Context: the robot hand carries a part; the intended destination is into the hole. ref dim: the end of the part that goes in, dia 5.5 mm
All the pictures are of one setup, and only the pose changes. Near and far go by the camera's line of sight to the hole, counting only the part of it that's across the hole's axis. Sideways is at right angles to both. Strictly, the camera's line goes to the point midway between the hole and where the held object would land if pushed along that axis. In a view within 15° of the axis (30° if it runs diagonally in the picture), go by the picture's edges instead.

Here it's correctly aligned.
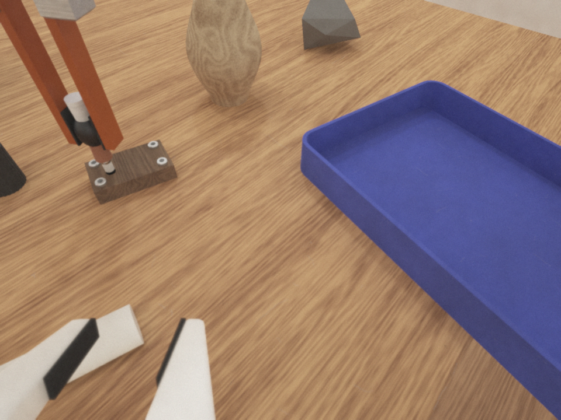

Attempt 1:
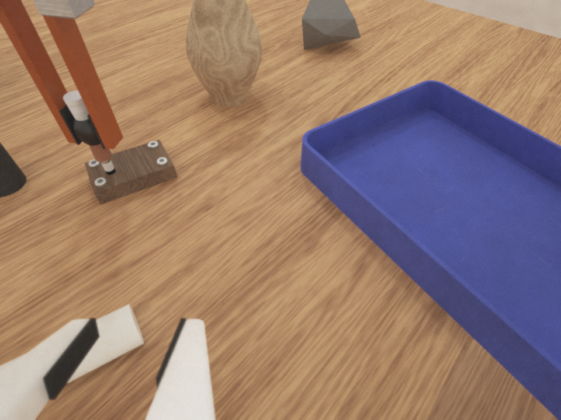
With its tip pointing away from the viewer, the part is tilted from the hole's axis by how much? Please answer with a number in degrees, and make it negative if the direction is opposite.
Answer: 0

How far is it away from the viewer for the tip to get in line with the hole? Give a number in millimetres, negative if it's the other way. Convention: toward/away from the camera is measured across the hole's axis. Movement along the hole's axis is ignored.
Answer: 0.0

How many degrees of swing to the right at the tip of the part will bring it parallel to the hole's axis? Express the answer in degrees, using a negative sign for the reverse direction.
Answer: 0
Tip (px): (109, 168)
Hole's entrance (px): (110, 171)
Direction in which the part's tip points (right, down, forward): [-0.01, 0.65, 0.76]

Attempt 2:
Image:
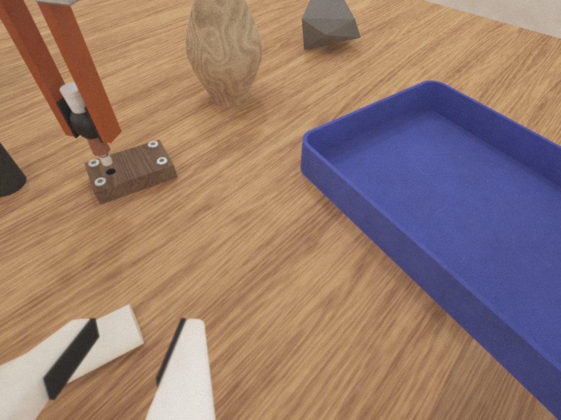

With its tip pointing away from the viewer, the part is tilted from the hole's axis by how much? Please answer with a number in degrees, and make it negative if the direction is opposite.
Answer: 1

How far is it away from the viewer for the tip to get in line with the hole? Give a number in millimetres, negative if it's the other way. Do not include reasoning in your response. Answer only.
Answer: 1.1
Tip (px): (107, 163)
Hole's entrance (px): (110, 171)
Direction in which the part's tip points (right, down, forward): [-0.01, 0.64, 0.77]
